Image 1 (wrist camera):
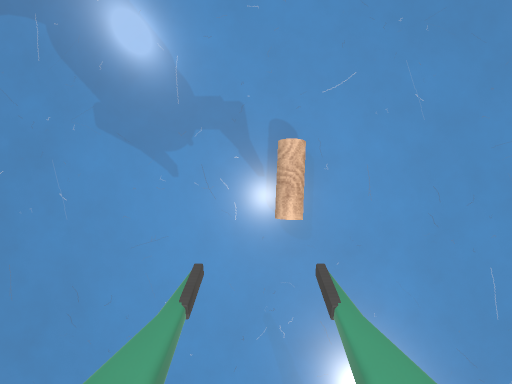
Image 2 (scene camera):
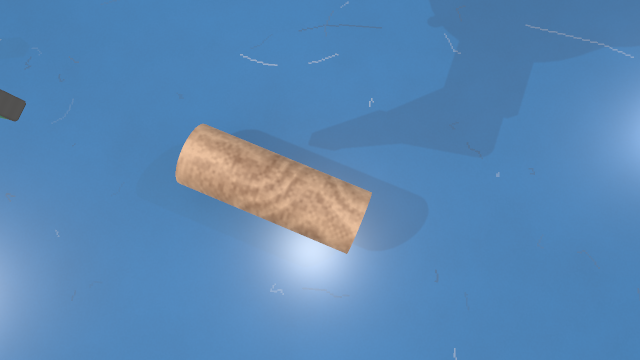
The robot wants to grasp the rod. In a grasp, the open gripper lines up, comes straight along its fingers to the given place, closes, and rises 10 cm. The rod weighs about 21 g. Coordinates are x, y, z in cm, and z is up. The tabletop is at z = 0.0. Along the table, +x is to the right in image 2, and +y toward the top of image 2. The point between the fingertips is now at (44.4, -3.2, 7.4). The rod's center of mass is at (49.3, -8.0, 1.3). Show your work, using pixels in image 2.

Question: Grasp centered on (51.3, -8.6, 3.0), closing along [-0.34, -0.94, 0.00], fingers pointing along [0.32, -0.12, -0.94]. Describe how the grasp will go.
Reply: Open fingertips: (290, 297) and (361, 102)
Their height above the table: 3.0 cm
Way in: clear.
Between the pads: nothing. They close 0.4 cm short of it.
Answer: The fingers miss it, and close on air.
